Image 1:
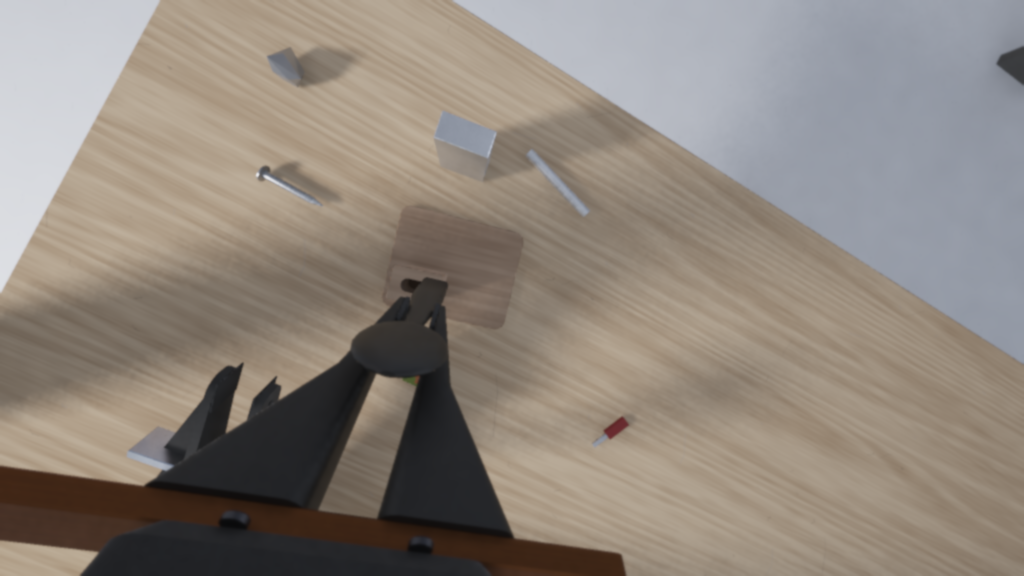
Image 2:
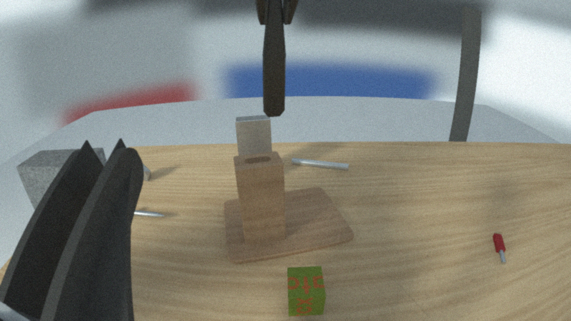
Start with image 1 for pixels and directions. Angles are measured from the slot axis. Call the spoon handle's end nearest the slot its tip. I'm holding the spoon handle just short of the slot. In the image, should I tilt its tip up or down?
Down
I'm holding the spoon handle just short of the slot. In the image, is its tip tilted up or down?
Up
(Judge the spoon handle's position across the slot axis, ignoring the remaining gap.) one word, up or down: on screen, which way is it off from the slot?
up
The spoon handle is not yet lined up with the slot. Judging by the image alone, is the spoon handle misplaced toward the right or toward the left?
Toward the right
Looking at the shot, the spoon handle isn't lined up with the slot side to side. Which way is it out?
Right
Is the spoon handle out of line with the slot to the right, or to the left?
right
